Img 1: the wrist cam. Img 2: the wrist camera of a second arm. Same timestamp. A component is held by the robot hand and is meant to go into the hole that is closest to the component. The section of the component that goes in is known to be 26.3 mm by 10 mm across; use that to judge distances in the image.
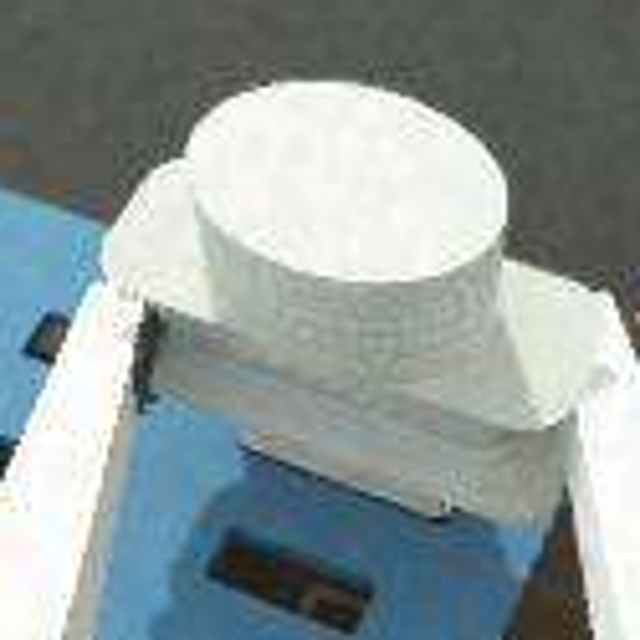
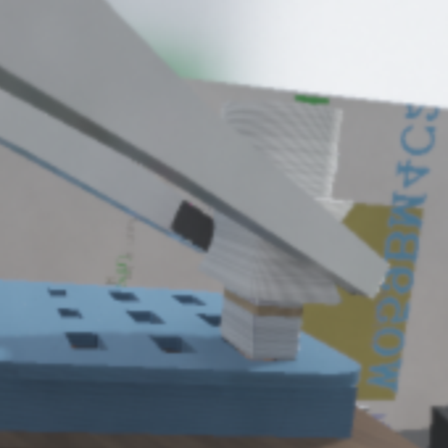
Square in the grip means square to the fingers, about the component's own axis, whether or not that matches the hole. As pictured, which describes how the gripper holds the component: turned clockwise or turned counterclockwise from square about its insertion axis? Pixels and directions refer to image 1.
It's held turned clockwise from square.
